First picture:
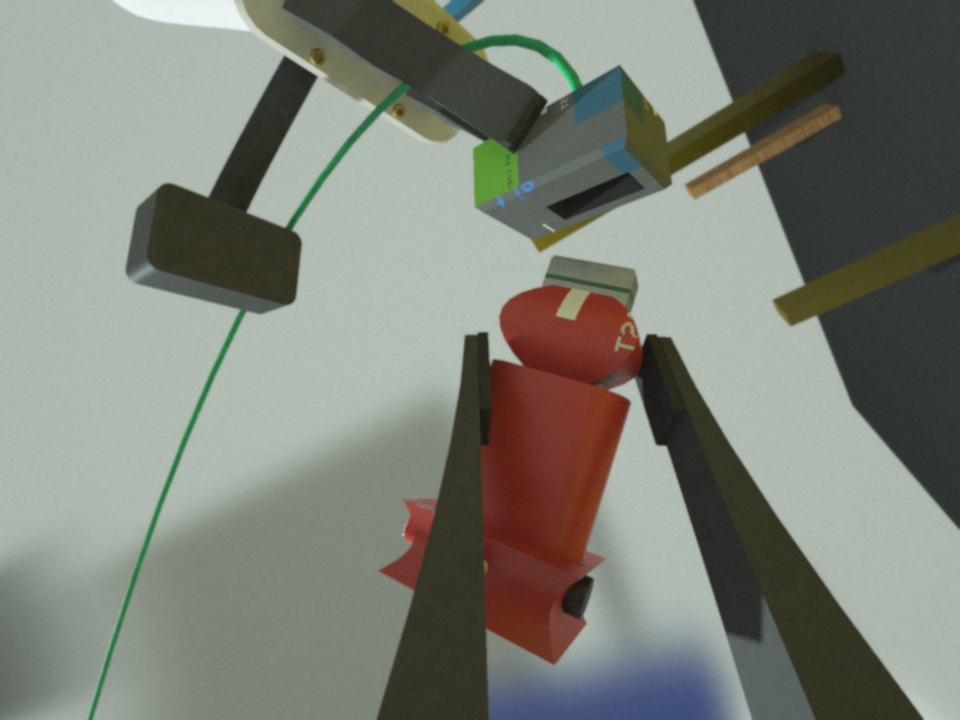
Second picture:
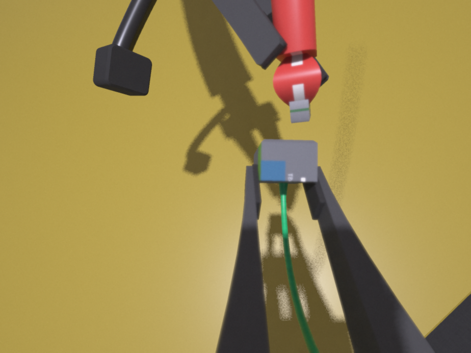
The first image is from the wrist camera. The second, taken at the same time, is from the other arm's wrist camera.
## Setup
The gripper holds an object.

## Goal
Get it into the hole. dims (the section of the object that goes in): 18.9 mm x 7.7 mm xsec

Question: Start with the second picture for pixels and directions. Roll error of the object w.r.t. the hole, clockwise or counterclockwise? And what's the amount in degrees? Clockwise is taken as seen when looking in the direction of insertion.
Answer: Clockwise, 19 degrees
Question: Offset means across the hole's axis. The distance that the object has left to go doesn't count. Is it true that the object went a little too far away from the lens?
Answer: No
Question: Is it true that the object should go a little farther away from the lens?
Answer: Yes
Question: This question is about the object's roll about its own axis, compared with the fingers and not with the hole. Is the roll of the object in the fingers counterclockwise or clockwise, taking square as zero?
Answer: Counterclockwise
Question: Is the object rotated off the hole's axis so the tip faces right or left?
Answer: Right
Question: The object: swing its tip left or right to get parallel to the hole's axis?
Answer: Left
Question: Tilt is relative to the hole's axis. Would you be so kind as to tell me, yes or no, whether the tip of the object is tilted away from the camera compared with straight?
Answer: Yes
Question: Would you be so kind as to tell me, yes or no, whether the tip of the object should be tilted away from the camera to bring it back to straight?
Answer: No
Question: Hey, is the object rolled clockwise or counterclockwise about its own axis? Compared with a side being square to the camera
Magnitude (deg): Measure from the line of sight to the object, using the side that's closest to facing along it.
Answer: Clockwise, 4 degrees
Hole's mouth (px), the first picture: [594, 198]
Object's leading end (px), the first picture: [596, 268]
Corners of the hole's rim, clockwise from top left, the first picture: [545, 206], [628, 171], [645, 188], [565, 220]
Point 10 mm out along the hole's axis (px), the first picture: [597, 241]
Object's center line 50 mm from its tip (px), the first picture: [525, 485]
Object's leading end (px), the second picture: [301, 120]
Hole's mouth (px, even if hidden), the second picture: [283, 148]
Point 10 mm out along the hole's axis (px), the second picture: [284, 127]
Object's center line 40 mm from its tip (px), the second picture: [295, 22]
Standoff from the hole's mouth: 13 mm
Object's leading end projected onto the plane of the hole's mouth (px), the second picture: [301, 147]
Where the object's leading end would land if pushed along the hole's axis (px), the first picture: [591, 216]
